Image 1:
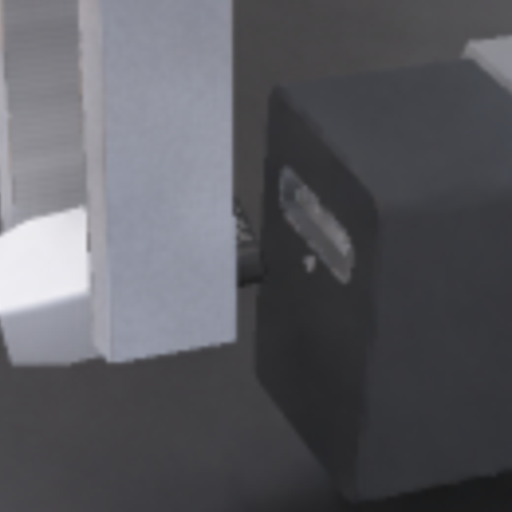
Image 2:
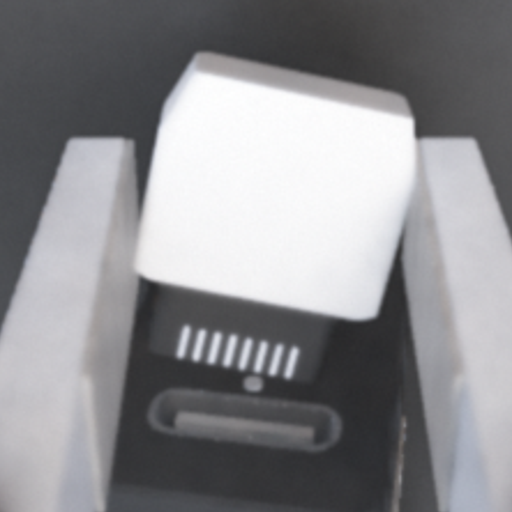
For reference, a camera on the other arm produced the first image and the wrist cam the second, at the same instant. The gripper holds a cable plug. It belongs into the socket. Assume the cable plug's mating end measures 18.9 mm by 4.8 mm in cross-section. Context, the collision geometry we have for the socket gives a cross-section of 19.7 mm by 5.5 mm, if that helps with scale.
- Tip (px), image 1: [251, 236]
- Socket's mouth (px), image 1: [315, 223]
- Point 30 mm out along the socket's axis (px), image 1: [80, 263]
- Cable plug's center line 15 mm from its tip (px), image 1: [129, 268]
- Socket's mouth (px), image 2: [244, 418]
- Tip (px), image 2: [233, 359]
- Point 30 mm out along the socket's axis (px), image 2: [240, 191]
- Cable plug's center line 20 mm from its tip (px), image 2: [276, 188]
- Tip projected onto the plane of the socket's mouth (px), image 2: [234, 419]
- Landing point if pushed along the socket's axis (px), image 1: [318, 225]
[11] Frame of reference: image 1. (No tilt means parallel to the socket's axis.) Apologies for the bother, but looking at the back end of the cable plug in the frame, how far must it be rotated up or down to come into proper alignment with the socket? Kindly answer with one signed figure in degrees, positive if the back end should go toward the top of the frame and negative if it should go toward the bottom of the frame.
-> +5°
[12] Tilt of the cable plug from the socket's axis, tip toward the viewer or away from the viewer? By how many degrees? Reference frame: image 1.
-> Toward, 17°
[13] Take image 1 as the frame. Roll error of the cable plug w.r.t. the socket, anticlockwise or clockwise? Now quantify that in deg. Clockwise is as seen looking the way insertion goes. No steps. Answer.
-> Anticlockwise, 10°
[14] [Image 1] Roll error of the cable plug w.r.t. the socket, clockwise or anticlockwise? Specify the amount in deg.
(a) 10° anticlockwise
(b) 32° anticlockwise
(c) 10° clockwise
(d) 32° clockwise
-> a
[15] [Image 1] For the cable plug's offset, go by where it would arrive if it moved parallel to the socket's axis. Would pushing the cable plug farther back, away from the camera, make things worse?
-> No
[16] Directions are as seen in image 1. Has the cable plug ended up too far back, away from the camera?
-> No
